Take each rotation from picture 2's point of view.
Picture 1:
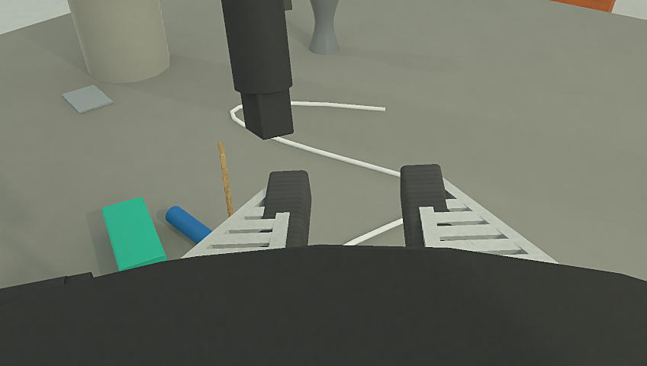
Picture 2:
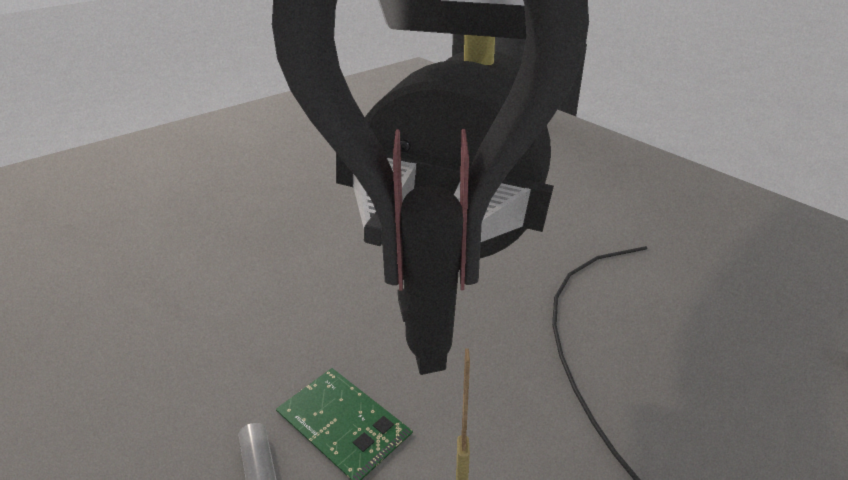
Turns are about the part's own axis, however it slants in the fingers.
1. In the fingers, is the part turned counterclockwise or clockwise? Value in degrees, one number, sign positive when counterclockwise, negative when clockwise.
13
